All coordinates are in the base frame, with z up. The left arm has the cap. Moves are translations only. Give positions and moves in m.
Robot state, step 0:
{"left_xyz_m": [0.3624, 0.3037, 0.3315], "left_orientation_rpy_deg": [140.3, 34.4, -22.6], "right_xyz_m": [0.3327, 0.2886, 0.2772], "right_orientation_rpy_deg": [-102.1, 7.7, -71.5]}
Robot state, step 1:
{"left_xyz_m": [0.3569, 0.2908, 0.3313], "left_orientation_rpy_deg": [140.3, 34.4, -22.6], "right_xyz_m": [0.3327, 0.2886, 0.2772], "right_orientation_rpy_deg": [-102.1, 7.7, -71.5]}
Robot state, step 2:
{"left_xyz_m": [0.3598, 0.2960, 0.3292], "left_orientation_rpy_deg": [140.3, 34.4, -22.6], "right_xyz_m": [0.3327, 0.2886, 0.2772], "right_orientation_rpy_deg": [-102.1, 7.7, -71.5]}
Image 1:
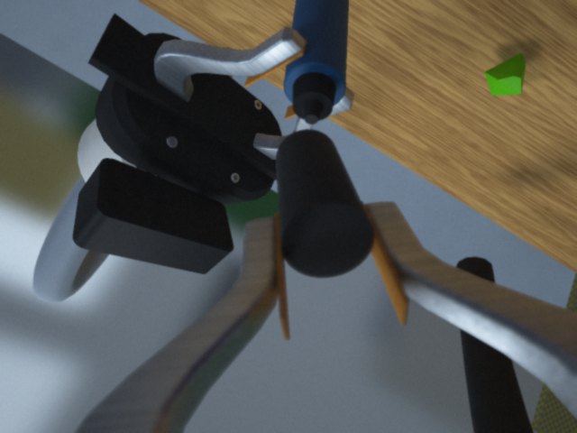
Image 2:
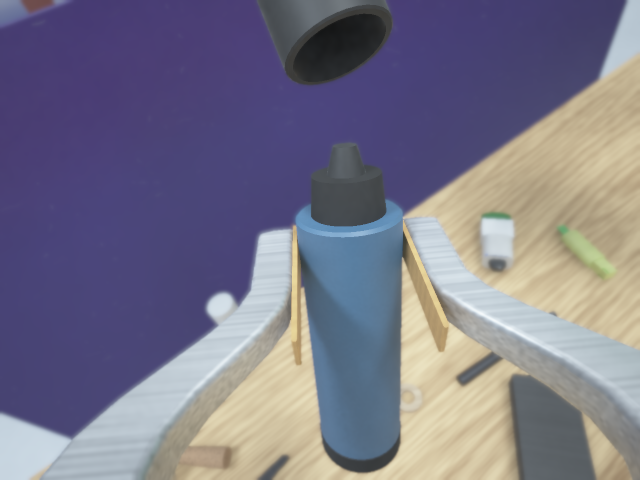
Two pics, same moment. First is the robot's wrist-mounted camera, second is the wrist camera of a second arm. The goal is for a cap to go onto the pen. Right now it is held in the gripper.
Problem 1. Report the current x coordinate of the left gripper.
0.3598 m
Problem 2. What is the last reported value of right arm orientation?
[-102.1, 7.7, -71.5]
